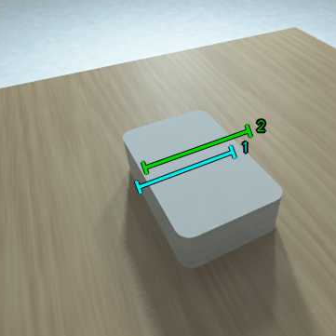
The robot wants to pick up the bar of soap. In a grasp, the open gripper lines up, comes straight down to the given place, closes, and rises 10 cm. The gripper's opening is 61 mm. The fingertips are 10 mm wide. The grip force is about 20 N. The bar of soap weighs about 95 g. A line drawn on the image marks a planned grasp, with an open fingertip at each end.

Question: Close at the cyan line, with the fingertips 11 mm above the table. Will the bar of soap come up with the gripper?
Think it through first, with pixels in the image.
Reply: Open fingertips: [138, 187] and [232, 152]
Way in: clear.
The fingers overlap it by 14 mm from their tips.
Width at the pads: 55 mm
Once gripped, the pads press on it head-on.
Weight: about 95 g
Center of mass: [195, 177], 10 mm horizontally from the middle of where it's gripped
The pads can hold that.
Answer: Yes
